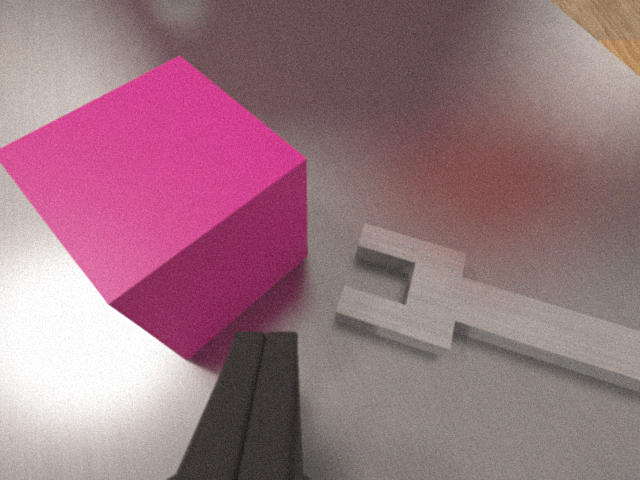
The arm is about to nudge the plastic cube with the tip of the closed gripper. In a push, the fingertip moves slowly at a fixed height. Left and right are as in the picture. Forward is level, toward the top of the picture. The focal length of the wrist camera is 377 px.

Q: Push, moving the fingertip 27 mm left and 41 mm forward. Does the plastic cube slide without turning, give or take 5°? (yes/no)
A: yes

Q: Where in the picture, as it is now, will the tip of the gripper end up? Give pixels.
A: (181, 209)

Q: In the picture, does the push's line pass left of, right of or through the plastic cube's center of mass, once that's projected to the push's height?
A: Through it

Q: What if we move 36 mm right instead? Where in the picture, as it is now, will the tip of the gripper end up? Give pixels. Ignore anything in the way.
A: (419, 359)

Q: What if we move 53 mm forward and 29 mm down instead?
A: (285, 227)

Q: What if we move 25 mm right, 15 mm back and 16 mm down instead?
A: (368, 432)

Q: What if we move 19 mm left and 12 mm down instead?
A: (197, 367)
